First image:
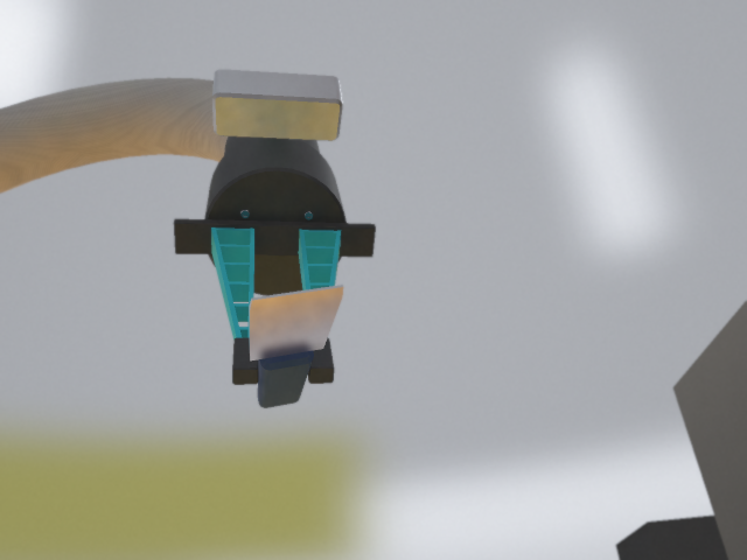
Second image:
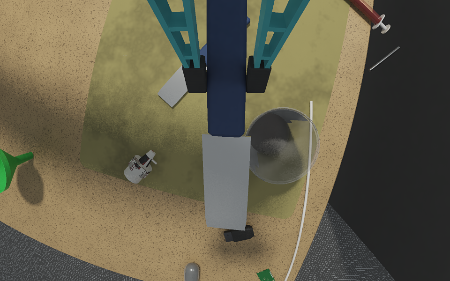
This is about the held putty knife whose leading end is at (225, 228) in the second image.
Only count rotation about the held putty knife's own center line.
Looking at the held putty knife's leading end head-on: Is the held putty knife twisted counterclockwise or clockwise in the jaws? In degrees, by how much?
counterclockwise, 9 degrees

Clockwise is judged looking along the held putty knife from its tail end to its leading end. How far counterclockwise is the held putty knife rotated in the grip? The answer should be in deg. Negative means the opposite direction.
-9
